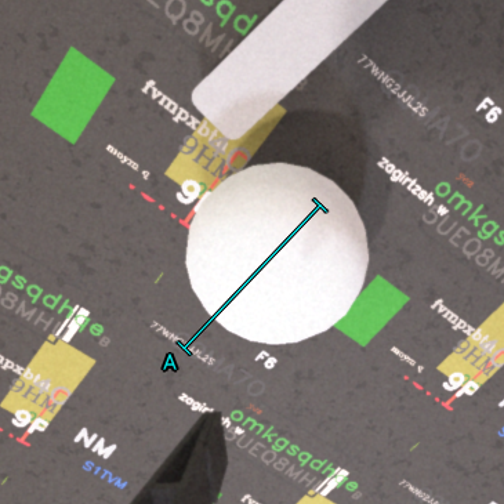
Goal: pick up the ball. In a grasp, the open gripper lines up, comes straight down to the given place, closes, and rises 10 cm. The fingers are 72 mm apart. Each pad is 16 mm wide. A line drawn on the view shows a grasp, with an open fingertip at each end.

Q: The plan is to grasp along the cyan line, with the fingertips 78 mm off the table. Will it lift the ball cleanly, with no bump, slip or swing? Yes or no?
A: No
